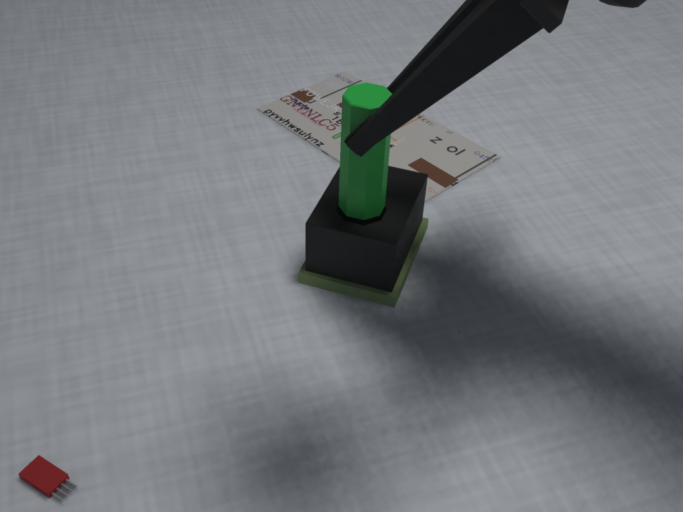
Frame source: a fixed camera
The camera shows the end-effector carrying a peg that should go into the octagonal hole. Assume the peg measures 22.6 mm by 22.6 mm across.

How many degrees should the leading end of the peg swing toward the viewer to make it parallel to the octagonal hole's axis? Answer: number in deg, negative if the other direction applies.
0.0
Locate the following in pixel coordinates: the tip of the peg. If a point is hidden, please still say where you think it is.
(361, 206)
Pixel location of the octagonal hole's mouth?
(361, 208)
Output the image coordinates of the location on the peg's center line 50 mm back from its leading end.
(366, 124)
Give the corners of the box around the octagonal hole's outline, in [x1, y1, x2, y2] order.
[337, 194, 385, 224]
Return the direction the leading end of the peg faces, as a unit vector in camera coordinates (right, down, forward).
[-0.03, 0.75, 0.66]
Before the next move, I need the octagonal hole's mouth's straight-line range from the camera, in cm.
41.3 cm
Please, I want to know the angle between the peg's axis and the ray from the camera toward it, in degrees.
52.3 degrees
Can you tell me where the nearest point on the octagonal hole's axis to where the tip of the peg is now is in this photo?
(361, 207)
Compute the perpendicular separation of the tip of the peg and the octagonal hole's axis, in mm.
1 mm
